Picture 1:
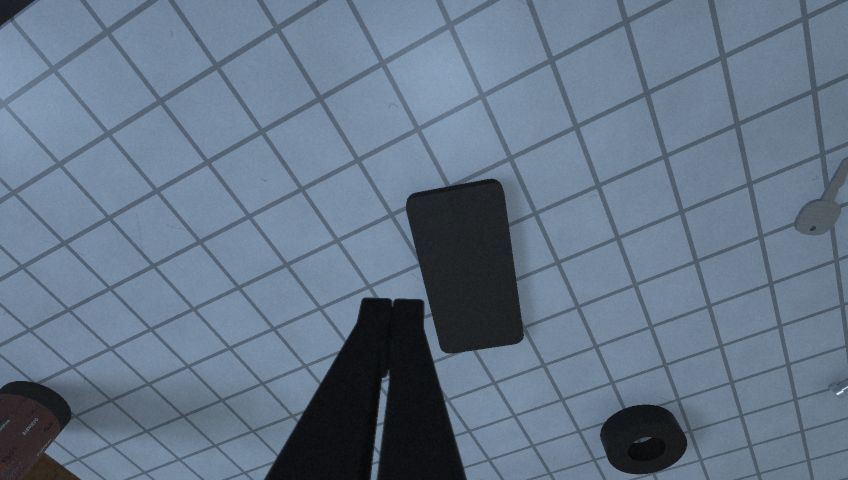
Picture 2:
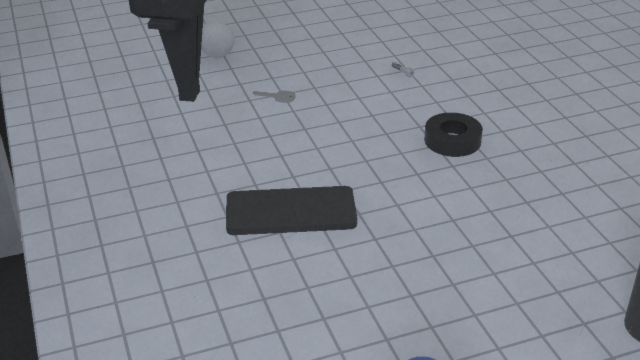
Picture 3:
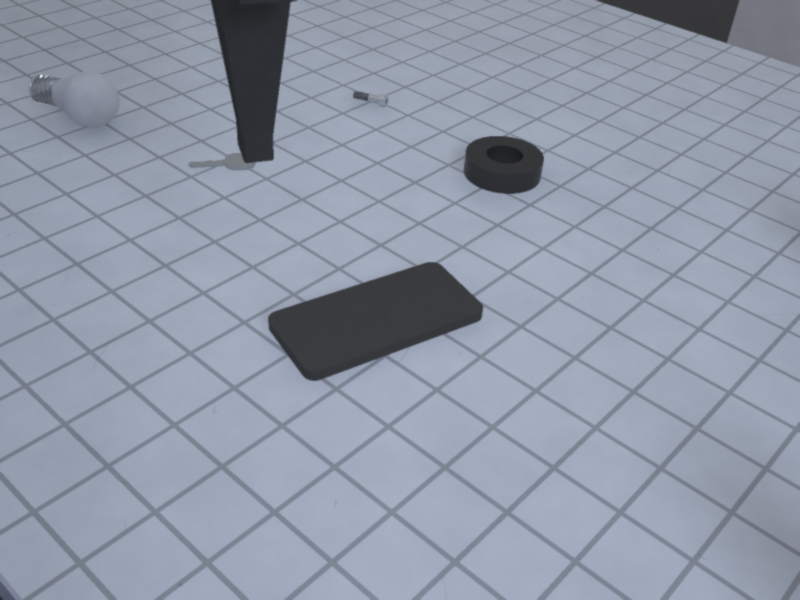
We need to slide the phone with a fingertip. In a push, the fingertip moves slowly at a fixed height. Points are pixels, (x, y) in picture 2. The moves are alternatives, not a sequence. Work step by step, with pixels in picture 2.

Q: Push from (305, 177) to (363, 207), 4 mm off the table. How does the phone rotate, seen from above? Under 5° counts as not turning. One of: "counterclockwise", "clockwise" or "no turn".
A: Center of mass: (290, 209)
Looking along the push, its line passes 54 mm left of the center of mass.
Pushing on the left turns it clockwise.
Answer: clockwise

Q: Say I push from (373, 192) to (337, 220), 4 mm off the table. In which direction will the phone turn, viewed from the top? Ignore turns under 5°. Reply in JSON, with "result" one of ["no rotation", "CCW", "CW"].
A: Center of mass: (290, 209)
Looking along the push, its line passes 49 mm left of the center of mass.
Pushing on the left turns it clockwise.
Answer: {"result": "CW"}

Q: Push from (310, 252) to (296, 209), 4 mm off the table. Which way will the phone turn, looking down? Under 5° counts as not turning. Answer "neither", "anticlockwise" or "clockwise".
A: Center of mass: (290, 209)
Looking along the push, its line passes 6 mm right of the center of mass.
Pushing on the right turns it counterclockwise.
Answer: anticlockwise

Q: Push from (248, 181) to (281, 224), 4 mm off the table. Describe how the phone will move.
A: Center of mass: (290, 209)
Looking along the push, its line passes 19 mm right of the center of mass.
Pushing on the right turns it counterclockwise.
Answer: It slides, and turns counterclockwise by about 40° (seen from above).

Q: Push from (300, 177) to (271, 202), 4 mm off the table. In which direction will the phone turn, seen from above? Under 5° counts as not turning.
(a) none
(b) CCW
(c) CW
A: Center of mass: (290, 209)
Looking along the push, its line passes 24 mm right of the center of mass.
Pushing on the right turns it counterclockwise.
Answer: b
